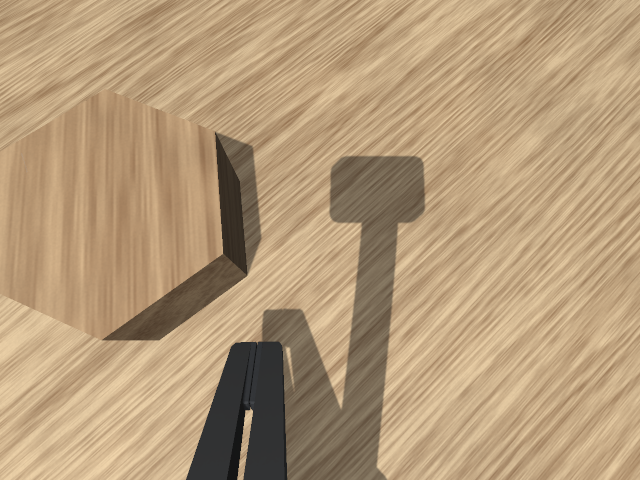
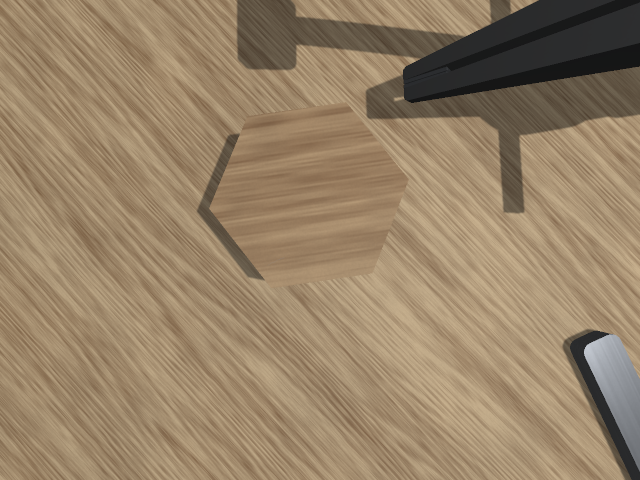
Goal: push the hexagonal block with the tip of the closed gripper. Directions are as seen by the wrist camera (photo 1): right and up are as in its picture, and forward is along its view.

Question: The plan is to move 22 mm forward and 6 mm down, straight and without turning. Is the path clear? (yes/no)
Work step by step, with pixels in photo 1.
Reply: Path of the gripper's tip: [257, 345] to [267, 344]
Height above the table: 32 mm to 10 mm
Nothing is in the way.
Answer: yes

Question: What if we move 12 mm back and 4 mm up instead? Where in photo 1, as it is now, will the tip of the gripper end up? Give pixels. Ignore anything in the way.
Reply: [251, 341]

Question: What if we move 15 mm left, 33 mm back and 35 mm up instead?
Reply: [167, 228]

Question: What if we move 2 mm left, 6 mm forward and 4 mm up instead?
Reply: [253, 329]

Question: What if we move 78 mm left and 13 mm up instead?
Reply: [2, 301]

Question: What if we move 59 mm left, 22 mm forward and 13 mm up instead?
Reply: [105, 292]

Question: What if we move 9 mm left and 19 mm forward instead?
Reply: [242, 330]
